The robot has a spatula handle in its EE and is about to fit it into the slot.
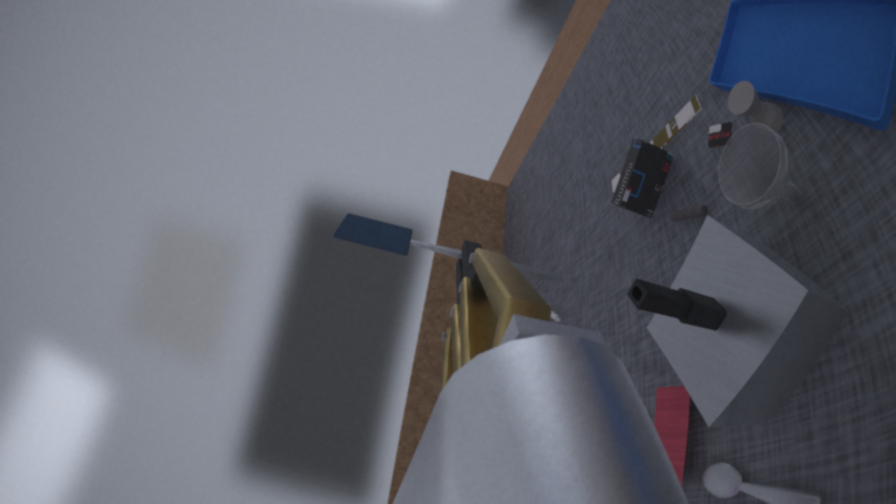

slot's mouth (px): (636, 293)
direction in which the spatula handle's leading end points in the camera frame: [0.96, 0.24, 0.12]
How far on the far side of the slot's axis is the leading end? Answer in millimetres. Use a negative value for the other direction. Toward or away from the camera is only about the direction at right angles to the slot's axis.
37
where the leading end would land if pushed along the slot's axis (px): (602, 290)
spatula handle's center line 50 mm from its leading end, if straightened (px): (483, 260)
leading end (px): (561, 280)
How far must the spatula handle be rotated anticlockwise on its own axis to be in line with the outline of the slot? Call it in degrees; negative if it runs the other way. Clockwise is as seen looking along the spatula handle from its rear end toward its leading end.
0.0
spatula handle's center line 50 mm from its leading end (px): (483, 260)
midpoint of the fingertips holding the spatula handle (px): (468, 254)
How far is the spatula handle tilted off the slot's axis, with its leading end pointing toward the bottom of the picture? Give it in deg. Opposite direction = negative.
0.0
